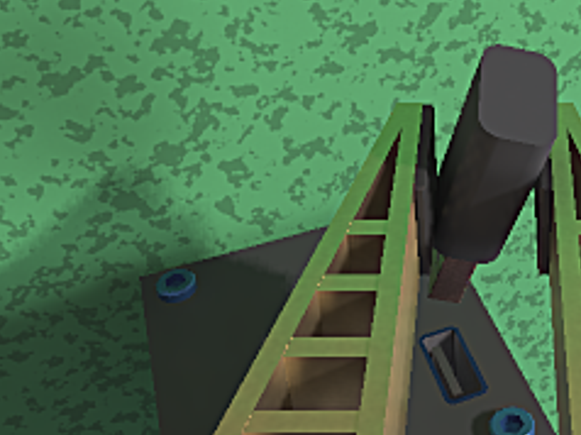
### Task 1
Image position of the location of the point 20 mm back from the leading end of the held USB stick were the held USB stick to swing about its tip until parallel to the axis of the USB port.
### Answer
(439,148)
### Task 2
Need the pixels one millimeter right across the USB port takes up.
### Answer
6.8
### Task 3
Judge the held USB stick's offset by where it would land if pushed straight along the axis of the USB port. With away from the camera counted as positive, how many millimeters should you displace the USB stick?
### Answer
-3 mm
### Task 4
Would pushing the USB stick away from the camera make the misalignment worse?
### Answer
Yes
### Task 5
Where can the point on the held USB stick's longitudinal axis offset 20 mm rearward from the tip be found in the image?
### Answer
(482,179)
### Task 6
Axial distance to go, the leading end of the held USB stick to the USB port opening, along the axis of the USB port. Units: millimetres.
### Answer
17 mm
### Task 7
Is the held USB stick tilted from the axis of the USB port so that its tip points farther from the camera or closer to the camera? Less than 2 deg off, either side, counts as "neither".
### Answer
farther
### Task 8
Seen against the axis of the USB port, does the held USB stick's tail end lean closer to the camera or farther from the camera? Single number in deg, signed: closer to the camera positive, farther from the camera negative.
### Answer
+16
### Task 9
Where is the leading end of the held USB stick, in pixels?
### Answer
(446,264)
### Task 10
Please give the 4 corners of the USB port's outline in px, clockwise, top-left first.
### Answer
(422,339), (453,329), (483,389), (450,401)
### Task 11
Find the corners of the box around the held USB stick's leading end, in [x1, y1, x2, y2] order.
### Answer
[427, 226, 464, 304]
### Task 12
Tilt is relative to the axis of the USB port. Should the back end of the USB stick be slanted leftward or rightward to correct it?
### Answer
It should be slanted leftward.
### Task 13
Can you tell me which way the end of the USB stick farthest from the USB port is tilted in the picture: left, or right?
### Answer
Right
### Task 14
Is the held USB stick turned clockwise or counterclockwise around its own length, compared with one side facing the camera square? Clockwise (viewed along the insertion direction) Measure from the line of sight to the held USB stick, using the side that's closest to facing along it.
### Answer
counterclockwise
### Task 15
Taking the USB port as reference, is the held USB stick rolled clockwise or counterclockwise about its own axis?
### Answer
clockwise
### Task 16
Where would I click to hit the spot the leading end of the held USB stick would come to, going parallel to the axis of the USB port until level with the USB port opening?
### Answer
(451,349)
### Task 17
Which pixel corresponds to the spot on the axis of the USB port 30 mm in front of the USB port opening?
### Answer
(442,205)
